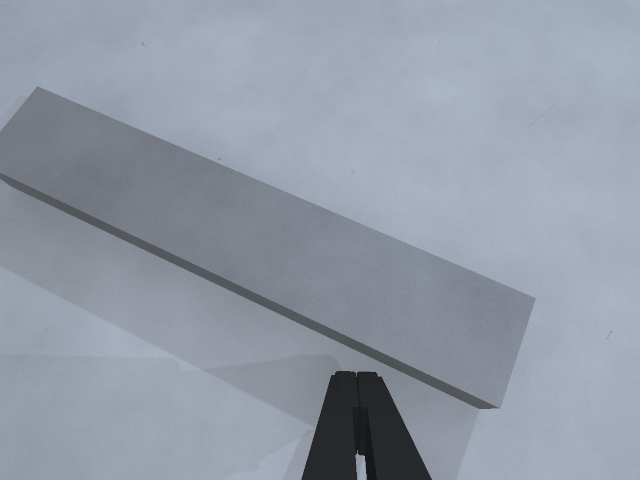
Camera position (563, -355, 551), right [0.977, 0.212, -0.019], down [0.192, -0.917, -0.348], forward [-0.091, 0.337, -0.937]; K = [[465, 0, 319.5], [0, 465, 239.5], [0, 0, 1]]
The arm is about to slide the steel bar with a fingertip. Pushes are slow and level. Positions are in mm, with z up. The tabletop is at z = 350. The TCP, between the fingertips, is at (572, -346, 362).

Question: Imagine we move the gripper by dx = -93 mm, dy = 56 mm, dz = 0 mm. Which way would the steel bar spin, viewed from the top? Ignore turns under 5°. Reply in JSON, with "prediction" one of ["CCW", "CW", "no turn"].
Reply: {"prediction": "no turn"}

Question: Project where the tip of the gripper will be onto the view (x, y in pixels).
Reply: (173, 218)
